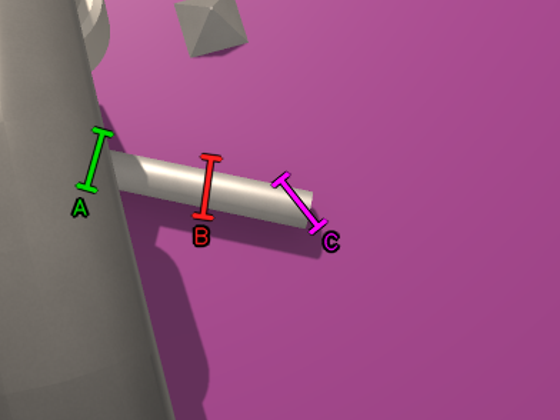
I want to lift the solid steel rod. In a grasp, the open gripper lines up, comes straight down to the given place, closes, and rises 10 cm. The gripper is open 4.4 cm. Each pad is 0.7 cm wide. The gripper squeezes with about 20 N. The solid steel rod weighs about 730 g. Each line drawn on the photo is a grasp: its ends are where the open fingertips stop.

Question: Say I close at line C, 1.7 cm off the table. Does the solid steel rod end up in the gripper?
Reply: No
